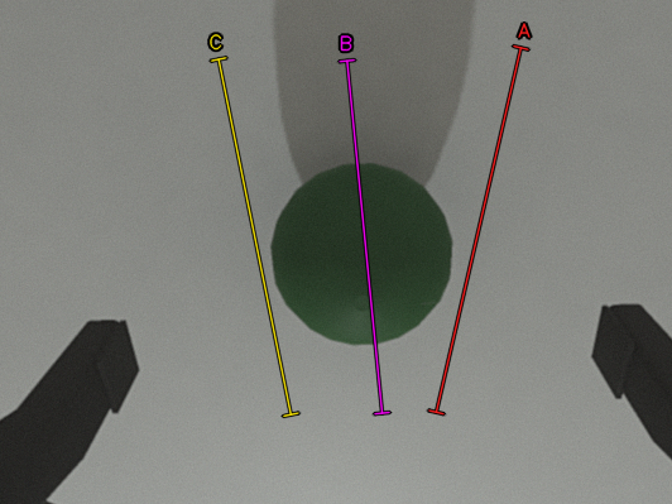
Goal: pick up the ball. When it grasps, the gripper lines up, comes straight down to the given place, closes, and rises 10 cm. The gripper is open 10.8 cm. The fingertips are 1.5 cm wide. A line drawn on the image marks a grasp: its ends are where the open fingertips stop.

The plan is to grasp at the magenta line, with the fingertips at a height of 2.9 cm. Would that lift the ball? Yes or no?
Yes
